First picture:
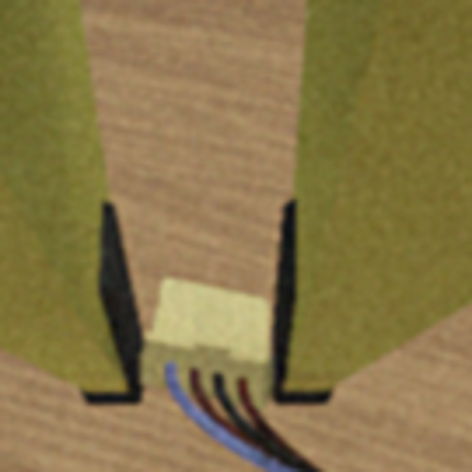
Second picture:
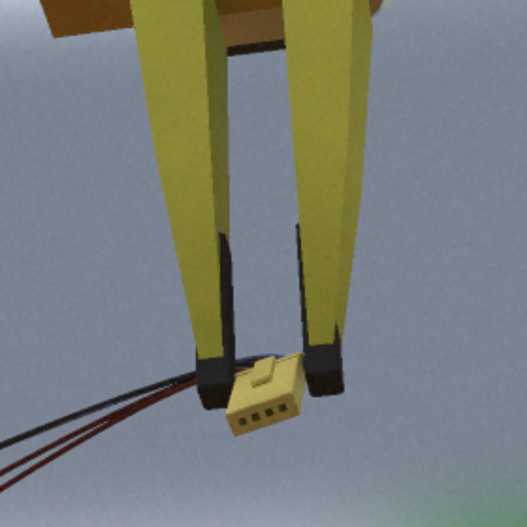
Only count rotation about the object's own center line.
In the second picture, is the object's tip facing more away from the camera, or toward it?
Toward

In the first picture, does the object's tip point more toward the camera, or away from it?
Away

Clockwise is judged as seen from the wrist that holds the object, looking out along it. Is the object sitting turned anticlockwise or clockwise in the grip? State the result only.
Clockwise

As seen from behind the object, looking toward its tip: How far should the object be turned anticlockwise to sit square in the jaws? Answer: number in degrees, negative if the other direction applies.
13

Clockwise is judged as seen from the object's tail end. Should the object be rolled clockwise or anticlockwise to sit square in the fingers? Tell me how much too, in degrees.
13° anticlockwise
